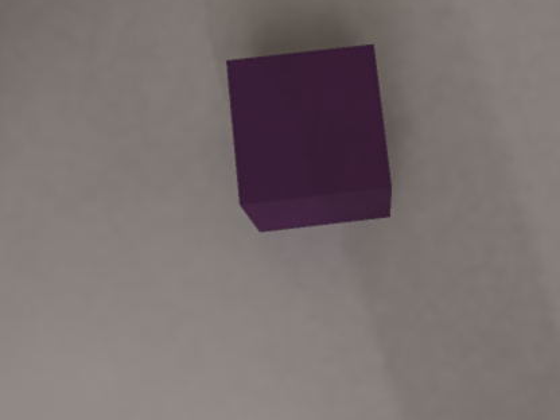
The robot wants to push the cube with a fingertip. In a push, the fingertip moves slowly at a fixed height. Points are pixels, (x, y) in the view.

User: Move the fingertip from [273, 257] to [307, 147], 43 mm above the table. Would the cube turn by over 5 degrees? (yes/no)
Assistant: no
